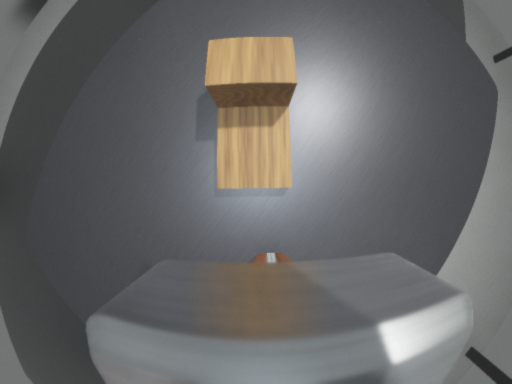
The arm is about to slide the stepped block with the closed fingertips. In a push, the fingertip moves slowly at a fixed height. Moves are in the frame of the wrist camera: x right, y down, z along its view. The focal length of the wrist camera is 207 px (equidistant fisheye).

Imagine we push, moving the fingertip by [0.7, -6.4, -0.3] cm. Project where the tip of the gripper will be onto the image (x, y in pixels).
[282, 159]

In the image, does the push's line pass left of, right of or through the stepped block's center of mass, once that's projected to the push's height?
Right of it

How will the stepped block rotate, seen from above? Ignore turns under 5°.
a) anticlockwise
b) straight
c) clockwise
a

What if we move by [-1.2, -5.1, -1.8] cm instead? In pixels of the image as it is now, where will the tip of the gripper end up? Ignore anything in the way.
[251, 178]

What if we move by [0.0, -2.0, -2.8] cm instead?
[274, 238]

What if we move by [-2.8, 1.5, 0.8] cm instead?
[229, 274]

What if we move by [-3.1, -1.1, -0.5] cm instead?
[221, 244]
